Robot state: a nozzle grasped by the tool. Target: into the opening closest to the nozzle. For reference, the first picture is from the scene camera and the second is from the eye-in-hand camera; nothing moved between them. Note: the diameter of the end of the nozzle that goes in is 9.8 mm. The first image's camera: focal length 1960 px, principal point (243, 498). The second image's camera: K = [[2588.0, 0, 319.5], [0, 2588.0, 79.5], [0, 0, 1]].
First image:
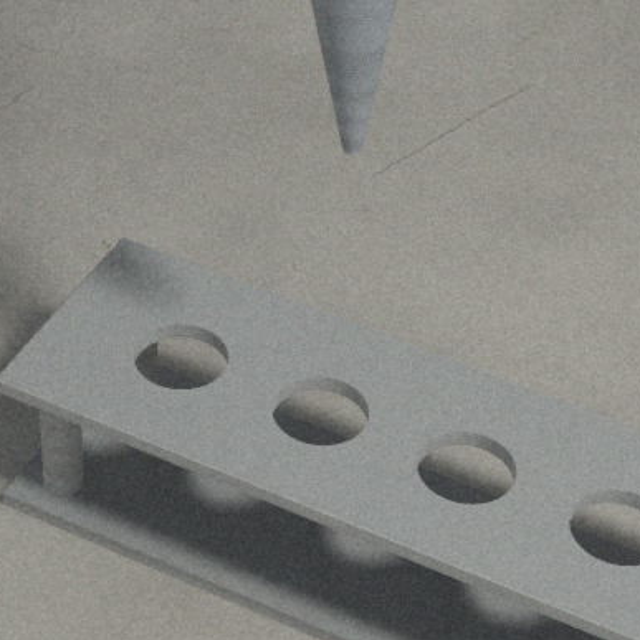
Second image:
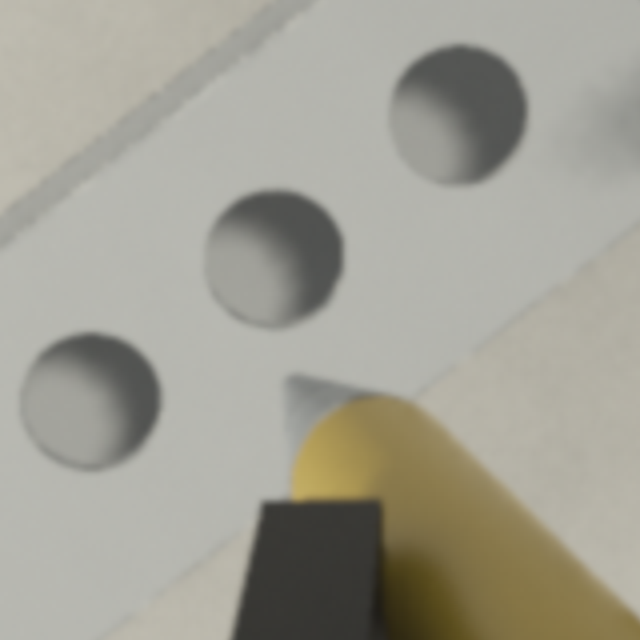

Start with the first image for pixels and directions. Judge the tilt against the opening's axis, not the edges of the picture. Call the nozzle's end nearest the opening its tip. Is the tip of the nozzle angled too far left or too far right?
Too far right
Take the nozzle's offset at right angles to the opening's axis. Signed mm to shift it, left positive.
1 mm
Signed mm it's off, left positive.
-1 mm
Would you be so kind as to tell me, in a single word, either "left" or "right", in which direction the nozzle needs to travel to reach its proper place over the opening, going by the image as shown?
left
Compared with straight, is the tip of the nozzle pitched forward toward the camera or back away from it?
The tip is pitched forward toward the camera.
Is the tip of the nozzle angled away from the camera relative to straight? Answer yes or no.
no
